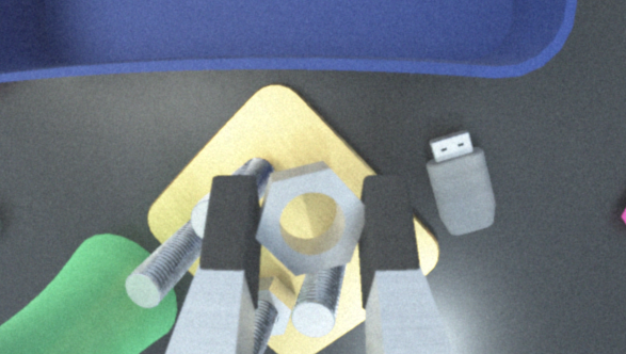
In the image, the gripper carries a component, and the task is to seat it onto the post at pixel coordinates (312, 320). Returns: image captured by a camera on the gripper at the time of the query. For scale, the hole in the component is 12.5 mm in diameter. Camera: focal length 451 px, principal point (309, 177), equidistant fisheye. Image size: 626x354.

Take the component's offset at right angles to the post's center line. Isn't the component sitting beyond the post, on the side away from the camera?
No
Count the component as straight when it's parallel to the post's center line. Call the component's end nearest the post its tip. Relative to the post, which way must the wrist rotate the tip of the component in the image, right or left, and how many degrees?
Right, 13 degrees
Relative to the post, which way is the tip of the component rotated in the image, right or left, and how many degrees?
Left, 13 degrees
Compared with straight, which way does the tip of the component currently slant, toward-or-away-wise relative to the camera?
Away from the camera
